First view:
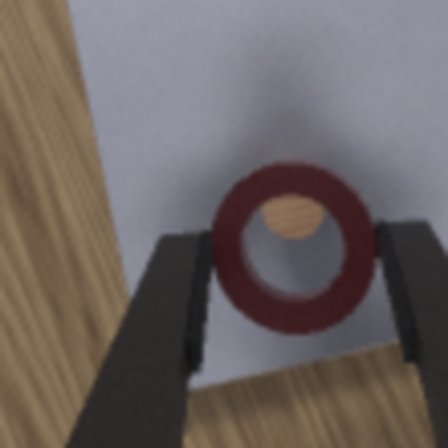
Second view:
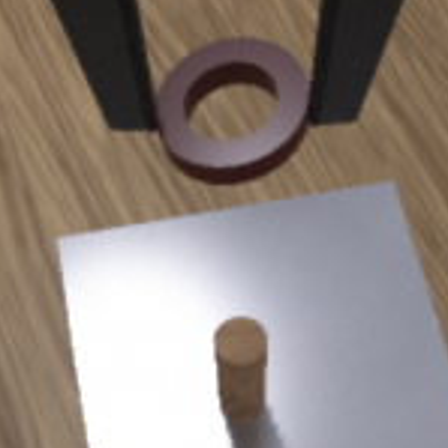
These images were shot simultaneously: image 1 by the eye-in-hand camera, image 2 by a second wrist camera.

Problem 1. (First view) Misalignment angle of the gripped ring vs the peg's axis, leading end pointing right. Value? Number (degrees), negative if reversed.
7
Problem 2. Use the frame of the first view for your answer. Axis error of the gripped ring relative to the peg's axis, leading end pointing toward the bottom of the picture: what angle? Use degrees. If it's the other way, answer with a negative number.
-3
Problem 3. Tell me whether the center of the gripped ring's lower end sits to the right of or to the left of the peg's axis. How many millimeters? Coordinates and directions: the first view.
left, 0.1 mm
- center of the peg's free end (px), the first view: (293, 206)
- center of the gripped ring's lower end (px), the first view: (295, 242)
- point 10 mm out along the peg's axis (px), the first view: (293, 212)
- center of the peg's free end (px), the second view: (240, 339)
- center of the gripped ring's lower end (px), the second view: (234, 122)
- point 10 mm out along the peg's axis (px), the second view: (239, 312)
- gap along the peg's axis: 56.4 mm
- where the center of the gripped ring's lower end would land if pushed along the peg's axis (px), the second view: (239, 333)
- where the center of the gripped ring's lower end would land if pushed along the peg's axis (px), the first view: (292, 197)
